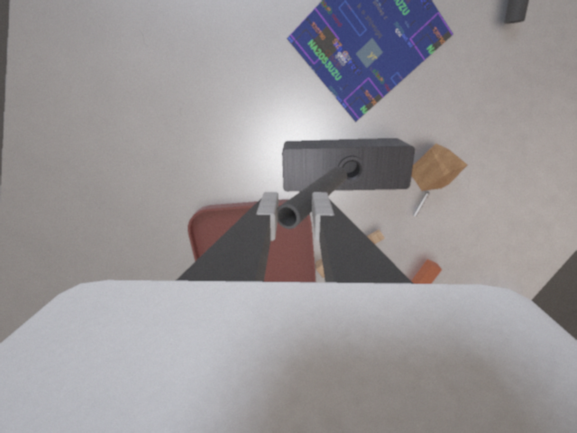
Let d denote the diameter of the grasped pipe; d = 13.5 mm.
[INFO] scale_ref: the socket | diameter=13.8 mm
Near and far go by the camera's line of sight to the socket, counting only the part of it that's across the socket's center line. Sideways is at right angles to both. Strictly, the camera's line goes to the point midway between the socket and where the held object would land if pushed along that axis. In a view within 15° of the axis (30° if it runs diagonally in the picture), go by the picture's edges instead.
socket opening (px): [351, 170]
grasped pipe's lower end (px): [338, 175]
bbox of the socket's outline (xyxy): [343, 161, 360, 178]
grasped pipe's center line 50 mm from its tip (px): [317, 191]
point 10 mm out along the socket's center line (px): [353, 173]
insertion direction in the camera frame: [0.01, -0.39, 0.92]
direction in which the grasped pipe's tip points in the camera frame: [0.39, -0.32, 0.86]
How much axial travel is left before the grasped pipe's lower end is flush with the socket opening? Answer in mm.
Can't tell exactly from this far: roughly 0 to 26 mm. A closer look would help.
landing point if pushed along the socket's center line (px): [336, 171]
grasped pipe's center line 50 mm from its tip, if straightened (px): [348, 196]
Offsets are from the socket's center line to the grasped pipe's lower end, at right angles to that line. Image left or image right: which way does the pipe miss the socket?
Image left
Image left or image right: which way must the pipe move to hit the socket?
Image right
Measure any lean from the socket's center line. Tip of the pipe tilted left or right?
Right
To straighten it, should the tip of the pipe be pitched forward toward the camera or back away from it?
The tip should be pitched forward toward the camera.
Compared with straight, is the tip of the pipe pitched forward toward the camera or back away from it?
The tip is pitched back away from the camera.
